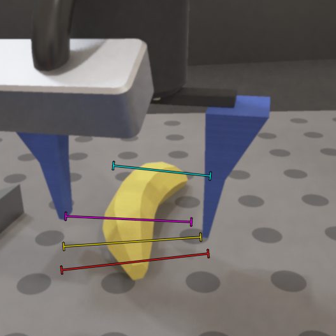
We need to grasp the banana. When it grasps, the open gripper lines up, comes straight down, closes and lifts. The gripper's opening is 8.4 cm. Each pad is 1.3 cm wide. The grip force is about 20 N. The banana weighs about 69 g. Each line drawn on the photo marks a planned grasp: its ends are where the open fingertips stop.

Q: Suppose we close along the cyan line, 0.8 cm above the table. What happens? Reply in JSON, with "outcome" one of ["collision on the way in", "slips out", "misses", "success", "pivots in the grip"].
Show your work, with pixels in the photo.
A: Open fingertips: (113, 165) and (210, 176)
Way in: clear.
The fingers overlap it by 0.6 cm from their tips.
They meet a corner or a slope.
That's too steep for friction to hold.
Answer: {"outcome": "slips out"}
